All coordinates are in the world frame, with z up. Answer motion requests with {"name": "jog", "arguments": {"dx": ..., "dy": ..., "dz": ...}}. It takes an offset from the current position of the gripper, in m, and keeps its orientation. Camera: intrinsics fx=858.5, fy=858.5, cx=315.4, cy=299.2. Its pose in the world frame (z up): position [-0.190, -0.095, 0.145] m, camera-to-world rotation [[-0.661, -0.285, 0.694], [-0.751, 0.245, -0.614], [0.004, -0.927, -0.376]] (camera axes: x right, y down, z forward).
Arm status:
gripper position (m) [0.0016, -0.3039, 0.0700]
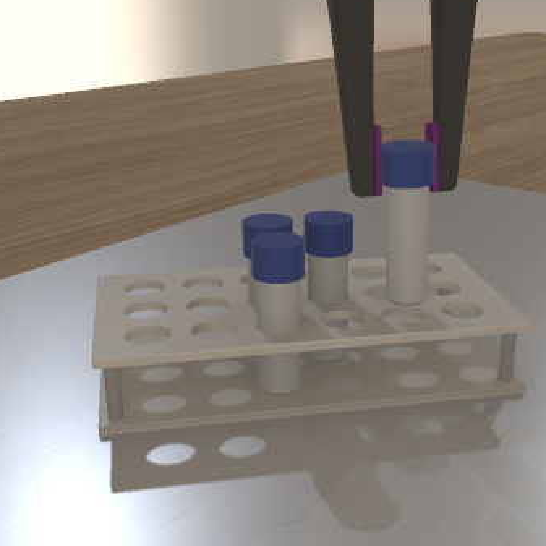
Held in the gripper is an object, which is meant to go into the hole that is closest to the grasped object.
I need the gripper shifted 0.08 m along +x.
{"name": "jog", "arguments": {"dx": 0.0800, "dy": 0.0000, "dz": 0.0000}}
